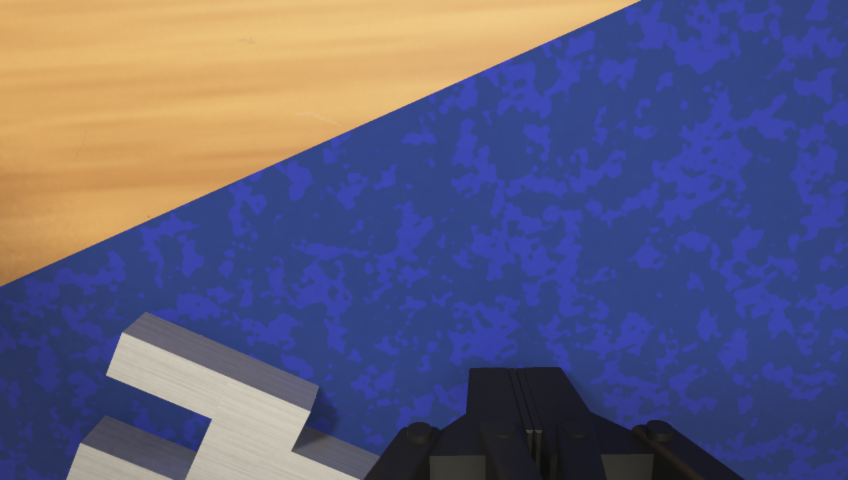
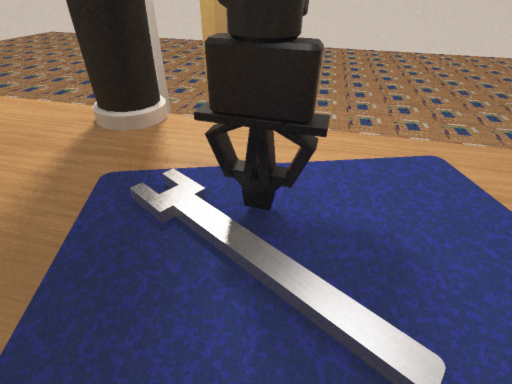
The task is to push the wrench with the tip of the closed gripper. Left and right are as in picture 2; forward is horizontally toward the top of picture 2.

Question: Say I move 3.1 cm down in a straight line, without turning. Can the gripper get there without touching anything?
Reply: No.
